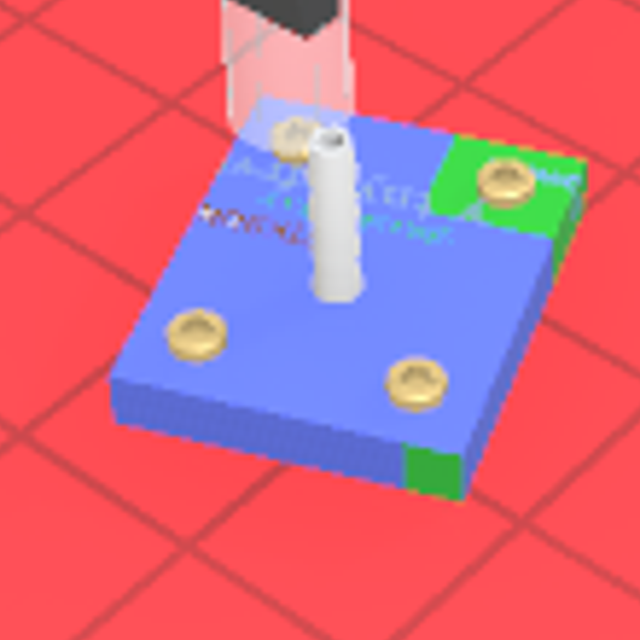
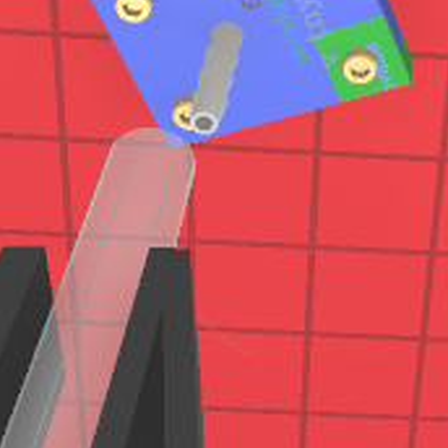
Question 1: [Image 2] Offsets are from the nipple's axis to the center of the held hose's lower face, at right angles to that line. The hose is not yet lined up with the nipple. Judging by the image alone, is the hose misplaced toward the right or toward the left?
Toward the left
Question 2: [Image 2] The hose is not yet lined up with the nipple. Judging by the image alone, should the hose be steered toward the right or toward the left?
Toward the right
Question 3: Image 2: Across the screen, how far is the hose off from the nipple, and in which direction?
4.3 mm to the left
